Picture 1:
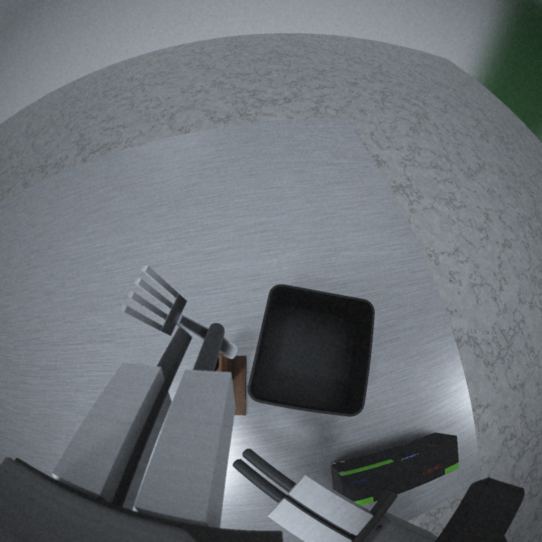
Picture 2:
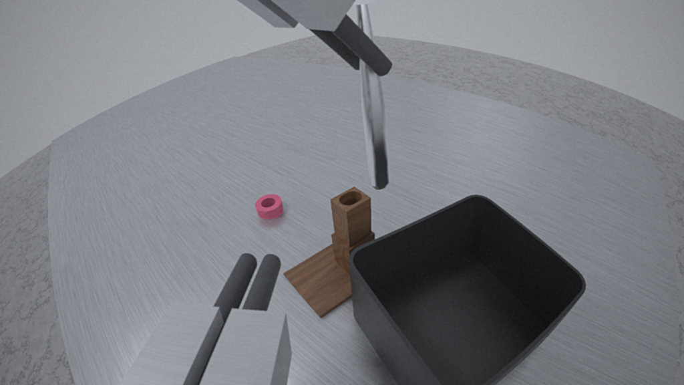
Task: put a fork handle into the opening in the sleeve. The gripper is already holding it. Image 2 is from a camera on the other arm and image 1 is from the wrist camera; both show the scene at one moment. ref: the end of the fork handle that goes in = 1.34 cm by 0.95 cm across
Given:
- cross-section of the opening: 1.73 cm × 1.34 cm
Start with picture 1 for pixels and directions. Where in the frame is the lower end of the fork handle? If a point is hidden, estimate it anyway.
(232, 352)
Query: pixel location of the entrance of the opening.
(212, 362)
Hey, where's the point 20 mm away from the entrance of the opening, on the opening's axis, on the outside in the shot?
(207, 360)
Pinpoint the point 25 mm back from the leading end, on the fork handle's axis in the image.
(224, 347)
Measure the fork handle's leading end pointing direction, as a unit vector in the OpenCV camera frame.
[0.10, 0.43, 0.90]
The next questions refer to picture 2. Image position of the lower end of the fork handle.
(380, 186)
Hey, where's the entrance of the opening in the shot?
(350, 198)
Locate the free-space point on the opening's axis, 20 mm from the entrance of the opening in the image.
(348, 174)
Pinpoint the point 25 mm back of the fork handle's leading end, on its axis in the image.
(377, 152)
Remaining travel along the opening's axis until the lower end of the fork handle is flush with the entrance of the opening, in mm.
17 mm
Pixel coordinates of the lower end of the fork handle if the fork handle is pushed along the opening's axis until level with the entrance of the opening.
(380, 206)
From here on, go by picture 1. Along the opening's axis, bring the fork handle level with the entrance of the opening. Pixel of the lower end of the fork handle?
(235, 354)
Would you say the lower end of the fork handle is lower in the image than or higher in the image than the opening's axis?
higher
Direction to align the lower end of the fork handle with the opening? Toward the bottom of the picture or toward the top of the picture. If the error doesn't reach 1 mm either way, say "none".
down
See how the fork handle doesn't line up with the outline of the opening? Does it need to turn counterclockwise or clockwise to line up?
counterclockwise
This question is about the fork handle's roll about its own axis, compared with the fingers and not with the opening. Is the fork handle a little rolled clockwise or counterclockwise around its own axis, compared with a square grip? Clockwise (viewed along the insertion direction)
clockwise
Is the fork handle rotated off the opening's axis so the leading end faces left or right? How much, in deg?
6 degrees right
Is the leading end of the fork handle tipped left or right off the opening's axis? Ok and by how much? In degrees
6 degrees right
